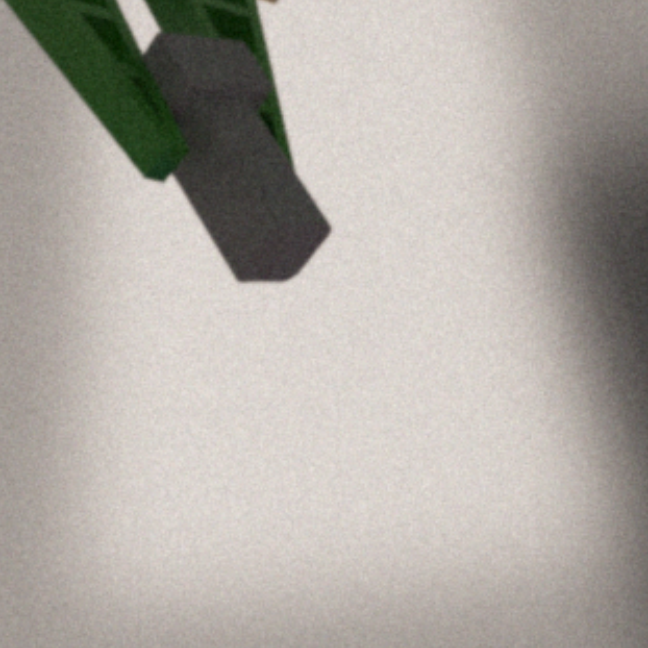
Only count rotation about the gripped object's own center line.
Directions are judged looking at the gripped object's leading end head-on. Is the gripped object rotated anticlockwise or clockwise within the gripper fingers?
anticlockwise
